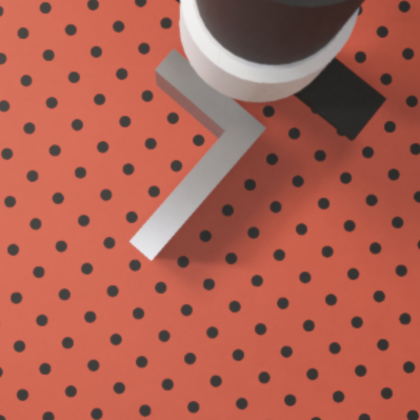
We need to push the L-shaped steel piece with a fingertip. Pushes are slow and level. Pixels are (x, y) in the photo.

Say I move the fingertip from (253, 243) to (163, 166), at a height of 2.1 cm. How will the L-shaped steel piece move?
It slides, and turns clockwise by about 20° (seen from above).
